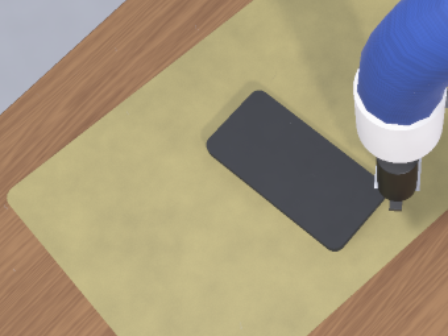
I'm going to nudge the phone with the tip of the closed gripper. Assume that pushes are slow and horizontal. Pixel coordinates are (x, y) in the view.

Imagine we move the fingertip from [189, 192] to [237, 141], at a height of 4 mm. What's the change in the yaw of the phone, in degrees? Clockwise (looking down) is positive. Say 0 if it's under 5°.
16
